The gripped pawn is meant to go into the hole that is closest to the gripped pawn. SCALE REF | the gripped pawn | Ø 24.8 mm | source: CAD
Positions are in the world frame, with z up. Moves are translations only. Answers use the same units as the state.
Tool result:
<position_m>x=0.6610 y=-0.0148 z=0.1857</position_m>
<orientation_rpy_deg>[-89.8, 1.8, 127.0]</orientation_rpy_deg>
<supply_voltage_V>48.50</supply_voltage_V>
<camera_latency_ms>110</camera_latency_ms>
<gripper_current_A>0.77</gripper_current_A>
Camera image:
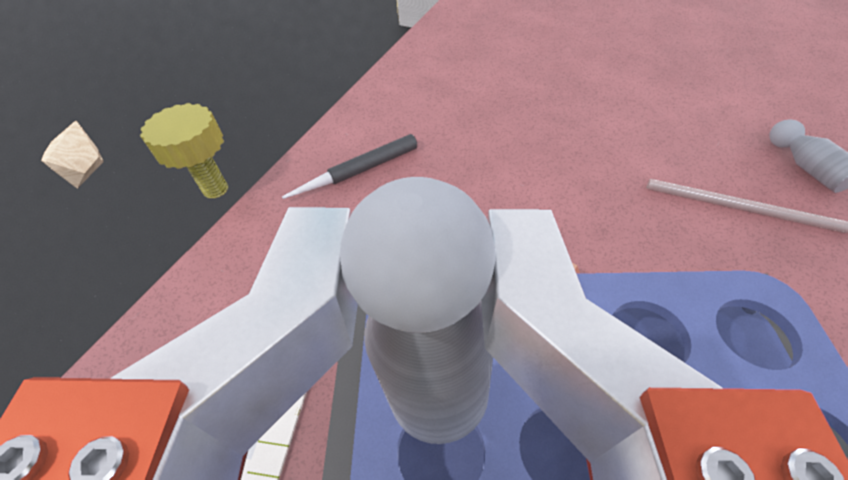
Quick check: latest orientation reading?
[-89.8, 1.8, 127.0]
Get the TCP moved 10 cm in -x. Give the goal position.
x=0.5610 y=-0.0148 z=0.1857
